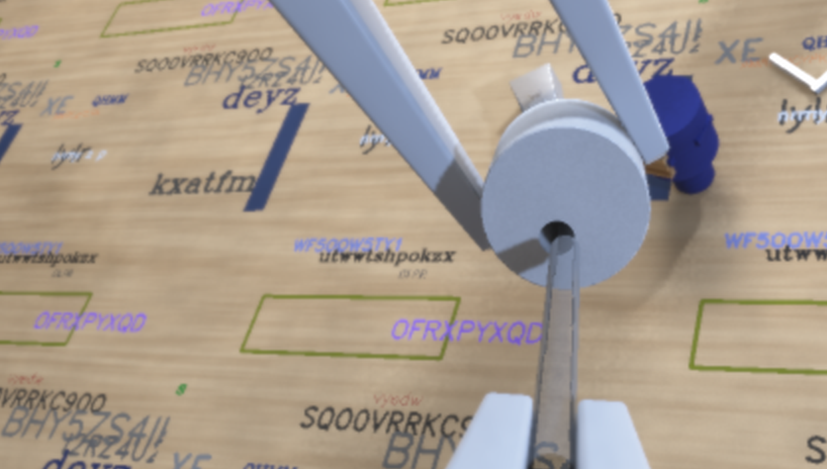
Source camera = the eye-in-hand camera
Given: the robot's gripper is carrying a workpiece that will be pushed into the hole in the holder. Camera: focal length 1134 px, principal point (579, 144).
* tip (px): (565, 250)
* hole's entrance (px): (556, 237)
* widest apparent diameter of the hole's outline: 36 px
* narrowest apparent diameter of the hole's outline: 34 px
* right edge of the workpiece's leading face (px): (580, 251)
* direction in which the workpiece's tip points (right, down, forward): [0.01, -0.21, 0.98]
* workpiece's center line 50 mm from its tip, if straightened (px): (559, 340)
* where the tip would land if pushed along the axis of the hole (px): (566, 238)
